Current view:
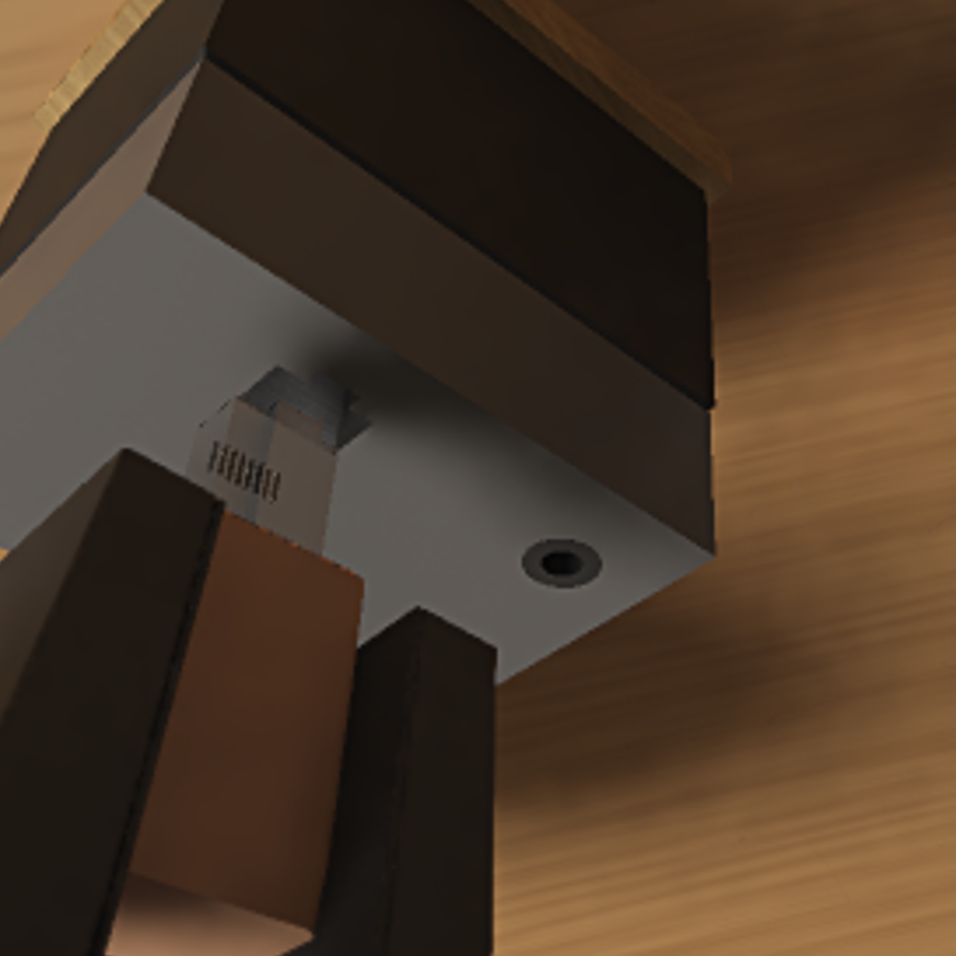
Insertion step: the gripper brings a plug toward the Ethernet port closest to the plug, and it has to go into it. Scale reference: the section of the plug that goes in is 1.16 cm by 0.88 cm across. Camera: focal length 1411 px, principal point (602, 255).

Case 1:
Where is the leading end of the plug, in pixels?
(268, 437)
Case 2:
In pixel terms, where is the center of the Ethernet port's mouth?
(305, 411)
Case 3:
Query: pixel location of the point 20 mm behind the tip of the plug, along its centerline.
(230, 621)
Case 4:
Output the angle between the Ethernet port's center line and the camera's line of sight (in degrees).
49
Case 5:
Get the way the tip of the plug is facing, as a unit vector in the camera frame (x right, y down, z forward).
[-0.01, -0.69, 0.73]
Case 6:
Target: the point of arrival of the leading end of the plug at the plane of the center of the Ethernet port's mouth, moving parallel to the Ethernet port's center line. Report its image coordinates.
(284, 380)
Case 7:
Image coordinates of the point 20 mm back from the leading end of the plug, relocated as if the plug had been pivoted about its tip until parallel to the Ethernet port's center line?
(220, 616)
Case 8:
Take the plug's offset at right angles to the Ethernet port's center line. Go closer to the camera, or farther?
Farther.
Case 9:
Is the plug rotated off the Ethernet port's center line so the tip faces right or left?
Left
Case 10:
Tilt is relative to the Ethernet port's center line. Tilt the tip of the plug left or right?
Right
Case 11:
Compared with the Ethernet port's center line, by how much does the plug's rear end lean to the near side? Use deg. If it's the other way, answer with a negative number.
-1
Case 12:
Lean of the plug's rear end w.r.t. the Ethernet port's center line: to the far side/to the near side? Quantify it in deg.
1° to the far side
